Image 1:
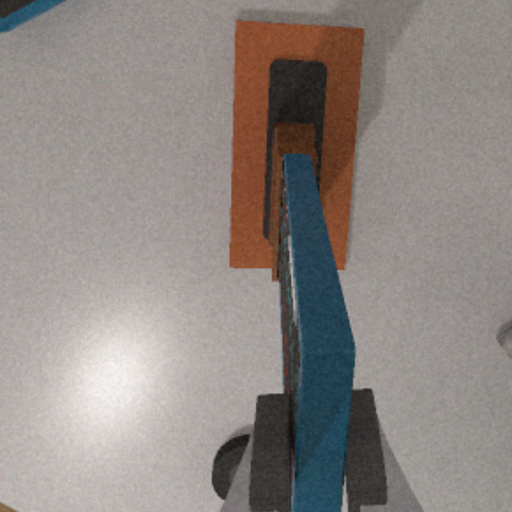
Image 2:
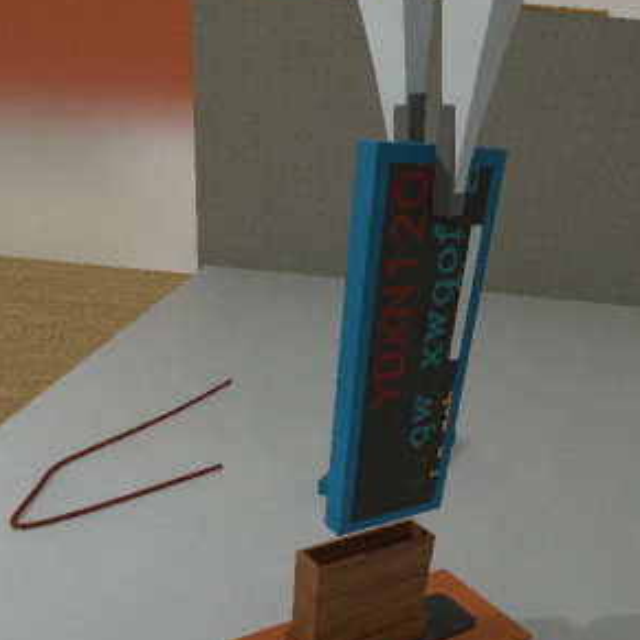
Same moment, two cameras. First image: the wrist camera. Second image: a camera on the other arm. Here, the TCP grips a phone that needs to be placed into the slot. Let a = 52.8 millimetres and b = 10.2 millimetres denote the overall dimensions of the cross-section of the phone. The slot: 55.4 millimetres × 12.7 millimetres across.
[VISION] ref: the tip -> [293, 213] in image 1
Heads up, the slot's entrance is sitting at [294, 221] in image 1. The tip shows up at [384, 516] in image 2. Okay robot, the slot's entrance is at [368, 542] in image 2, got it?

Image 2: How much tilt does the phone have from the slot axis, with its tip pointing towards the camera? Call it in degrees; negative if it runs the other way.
-0.3

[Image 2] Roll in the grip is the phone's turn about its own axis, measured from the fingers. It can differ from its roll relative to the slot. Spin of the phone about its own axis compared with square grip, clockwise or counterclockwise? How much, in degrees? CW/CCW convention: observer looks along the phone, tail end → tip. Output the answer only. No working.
clockwise, 5.5°

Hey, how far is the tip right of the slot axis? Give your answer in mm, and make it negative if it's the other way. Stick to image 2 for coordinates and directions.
5

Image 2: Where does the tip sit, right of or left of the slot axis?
right

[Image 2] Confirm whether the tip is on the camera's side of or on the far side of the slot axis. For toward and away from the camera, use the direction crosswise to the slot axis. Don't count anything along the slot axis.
far side

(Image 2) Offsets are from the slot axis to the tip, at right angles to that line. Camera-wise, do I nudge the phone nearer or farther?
nearer
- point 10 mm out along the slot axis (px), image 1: [295, 230]
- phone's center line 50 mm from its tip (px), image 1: [299, 268]
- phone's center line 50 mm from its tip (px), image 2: [400, 402]
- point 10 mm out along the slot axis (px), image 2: [370, 521]
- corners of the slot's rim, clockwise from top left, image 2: [303, 551], [410, 520], [428, 534], [320, 567]
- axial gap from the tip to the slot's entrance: 10 mm
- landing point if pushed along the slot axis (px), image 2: [381, 536]
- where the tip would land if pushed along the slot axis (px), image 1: [293, 205]
